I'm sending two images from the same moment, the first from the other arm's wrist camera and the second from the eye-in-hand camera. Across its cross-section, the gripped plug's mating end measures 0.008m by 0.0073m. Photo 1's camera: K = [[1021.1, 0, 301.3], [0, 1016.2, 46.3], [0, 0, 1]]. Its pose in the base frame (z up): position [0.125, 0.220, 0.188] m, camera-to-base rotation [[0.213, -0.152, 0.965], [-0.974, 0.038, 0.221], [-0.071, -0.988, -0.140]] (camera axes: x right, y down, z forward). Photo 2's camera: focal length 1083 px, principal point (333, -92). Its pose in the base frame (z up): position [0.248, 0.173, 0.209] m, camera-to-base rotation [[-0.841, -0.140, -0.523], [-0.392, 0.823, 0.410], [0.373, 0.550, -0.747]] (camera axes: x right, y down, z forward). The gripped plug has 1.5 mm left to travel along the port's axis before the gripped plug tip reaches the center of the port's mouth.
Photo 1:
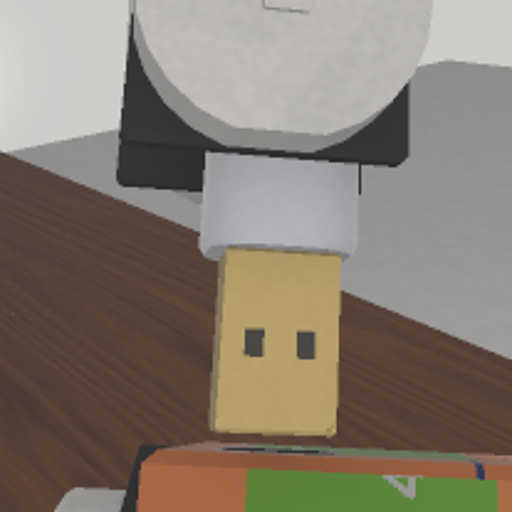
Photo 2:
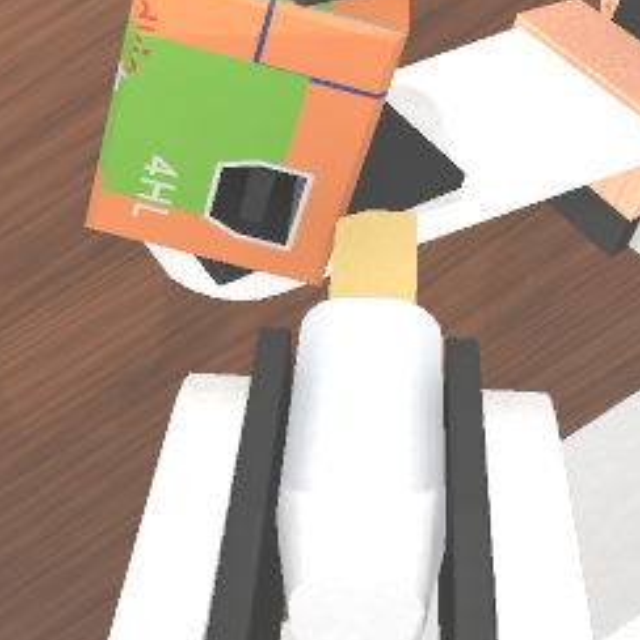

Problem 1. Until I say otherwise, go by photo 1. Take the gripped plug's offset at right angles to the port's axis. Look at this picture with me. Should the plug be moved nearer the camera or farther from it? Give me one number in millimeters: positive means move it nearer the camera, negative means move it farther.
-11.6 mm
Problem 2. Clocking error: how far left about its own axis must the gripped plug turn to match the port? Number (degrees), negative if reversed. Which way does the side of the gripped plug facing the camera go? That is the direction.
15
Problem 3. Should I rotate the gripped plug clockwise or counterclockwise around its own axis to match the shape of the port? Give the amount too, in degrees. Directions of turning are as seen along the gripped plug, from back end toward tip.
clockwise, 15°
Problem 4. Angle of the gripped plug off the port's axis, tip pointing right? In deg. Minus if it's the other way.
0
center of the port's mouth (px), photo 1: (280, 451)
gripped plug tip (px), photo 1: (267, 432)
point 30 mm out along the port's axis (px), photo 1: (296, 88)
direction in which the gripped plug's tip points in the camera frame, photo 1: [-0.04, 0.94, -0.34]
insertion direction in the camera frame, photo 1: [-0.04, 0.94, -0.34]
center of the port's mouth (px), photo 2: (256, 201)
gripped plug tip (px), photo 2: (376, 242)
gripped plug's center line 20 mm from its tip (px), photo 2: (366, 425)
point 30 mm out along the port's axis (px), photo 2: (196, 490)
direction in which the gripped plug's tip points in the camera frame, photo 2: [0.07, -0.42, 0.91]
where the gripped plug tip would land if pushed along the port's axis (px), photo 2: (376, 231)
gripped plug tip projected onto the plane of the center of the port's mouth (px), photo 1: (266, 457)
